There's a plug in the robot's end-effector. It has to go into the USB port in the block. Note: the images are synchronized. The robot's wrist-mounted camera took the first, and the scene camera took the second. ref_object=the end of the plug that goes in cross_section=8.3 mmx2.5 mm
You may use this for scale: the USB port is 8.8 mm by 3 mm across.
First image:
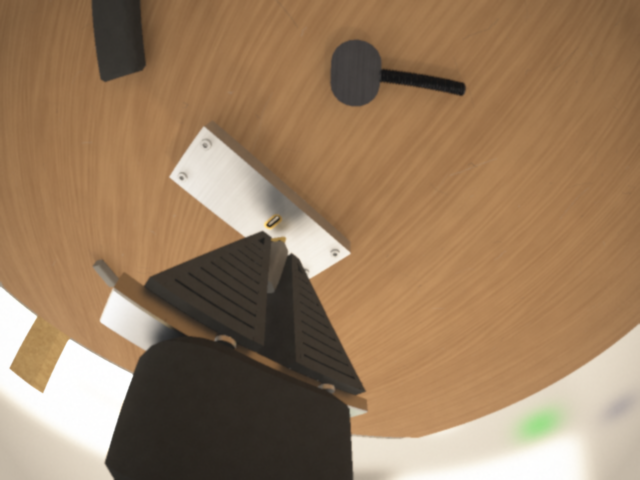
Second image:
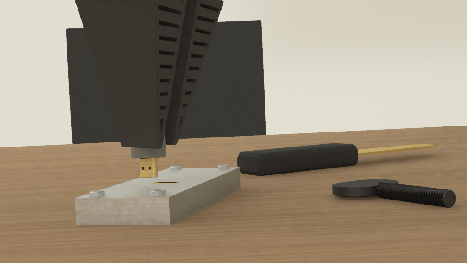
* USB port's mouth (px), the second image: [166, 182]
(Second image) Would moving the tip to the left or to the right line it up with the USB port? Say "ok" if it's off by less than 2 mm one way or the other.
Right
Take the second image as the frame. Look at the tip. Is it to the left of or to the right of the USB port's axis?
Left
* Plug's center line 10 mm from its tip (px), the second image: [148, 149]
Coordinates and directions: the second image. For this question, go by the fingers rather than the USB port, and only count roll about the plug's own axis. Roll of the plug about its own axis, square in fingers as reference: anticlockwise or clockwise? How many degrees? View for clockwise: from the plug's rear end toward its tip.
Clockwise, 28 degrees
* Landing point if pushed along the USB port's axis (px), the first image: [279, 235]
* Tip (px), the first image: [278, 239]
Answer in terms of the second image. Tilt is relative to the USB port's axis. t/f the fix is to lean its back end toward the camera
true
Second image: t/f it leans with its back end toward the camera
false
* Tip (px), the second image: [149, 177]
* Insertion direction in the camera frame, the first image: [0.06, -0.64, 0.76]
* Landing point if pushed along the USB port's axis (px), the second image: [149, 185]
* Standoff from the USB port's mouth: 3 mm
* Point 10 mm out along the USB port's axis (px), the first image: [268, 235]
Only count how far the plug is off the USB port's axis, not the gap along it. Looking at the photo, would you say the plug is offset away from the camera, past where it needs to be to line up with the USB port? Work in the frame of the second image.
No
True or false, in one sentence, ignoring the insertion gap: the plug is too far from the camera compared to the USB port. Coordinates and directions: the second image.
False, it is not too far from the camera.
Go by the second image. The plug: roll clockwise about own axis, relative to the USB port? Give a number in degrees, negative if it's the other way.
+28
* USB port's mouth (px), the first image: [273, 221]
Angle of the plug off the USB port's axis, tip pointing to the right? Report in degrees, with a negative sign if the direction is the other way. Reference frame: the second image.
0
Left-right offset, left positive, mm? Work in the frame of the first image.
-5 mm
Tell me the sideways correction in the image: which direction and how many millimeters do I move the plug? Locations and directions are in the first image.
Left, 5 mm
